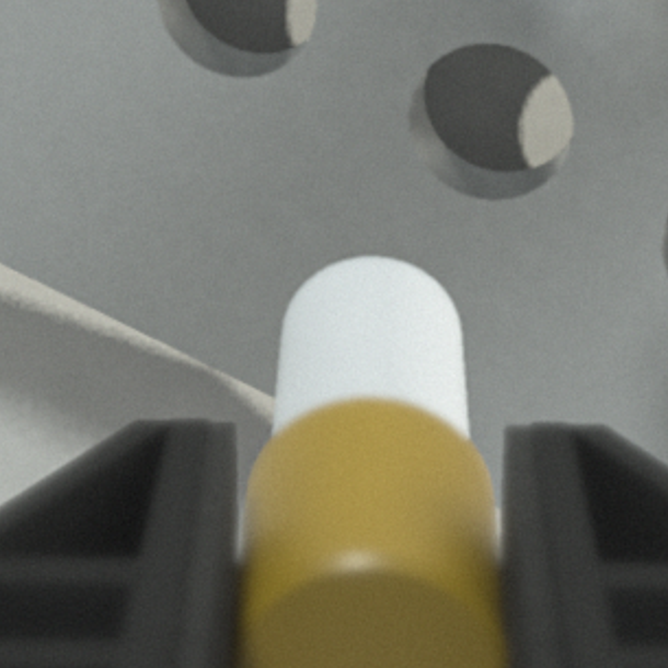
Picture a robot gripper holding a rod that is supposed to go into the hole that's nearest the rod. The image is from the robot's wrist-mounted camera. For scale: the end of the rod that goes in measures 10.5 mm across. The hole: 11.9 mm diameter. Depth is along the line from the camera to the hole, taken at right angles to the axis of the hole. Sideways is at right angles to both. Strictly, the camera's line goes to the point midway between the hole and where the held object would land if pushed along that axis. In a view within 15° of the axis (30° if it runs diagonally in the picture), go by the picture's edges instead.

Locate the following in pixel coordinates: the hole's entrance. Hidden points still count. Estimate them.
(490, 122)
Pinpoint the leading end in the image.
(371, 338)
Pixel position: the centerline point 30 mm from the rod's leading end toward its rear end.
(368, 624)
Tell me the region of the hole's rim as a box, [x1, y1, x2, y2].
[408, 43, 572, 199]
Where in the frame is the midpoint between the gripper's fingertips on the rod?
(368, 573)
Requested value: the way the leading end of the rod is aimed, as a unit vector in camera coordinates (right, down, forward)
[0.00, -0.41, 0.91]
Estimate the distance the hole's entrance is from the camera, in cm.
15.7 cm
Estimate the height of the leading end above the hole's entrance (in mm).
32.6 mm
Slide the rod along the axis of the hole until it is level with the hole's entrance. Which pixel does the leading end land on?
(465, 150)
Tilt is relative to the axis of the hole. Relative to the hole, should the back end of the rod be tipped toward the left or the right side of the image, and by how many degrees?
Toward the left side, 11 degrees
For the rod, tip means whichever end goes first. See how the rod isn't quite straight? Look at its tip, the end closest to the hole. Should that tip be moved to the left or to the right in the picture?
Right
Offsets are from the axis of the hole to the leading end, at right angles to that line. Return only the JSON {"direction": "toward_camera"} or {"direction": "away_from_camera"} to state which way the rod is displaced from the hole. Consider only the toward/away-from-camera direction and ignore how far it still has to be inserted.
{"direction": "away_from_camera"}
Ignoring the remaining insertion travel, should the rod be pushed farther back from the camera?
No.
